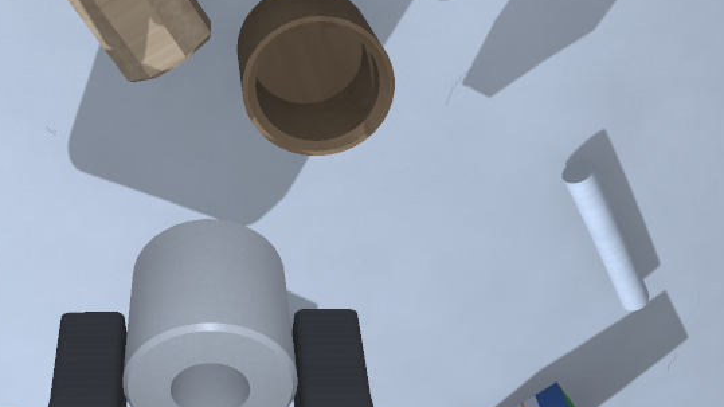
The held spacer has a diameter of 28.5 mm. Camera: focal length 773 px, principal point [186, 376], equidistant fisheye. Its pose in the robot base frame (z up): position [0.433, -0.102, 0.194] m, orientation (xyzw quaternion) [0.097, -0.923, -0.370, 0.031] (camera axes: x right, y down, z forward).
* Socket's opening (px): [319, 88]
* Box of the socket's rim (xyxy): [256, 29, 381, 144]
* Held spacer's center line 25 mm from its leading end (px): [210, 379]
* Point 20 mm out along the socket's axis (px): [332, 124]
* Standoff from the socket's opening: 50.4 mm
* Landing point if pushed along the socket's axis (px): [206, 157]
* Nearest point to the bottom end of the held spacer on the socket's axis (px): [356, 198]

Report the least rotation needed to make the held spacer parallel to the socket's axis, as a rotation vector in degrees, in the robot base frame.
[4, 1, 0]

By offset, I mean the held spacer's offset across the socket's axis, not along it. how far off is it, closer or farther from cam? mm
farther, 13.4 mm

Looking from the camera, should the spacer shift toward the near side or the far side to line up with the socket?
Near side

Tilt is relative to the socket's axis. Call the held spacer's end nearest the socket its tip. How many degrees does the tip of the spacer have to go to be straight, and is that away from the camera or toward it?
4°, away from the camera

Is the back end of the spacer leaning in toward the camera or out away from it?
away

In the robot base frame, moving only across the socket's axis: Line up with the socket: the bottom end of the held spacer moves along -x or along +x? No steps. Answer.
-x

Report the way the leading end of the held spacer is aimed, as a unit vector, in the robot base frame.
[0.02, -0.06, -1.00]

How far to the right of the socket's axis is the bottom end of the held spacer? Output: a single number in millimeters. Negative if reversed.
-28.7

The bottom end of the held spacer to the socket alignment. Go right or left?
Right
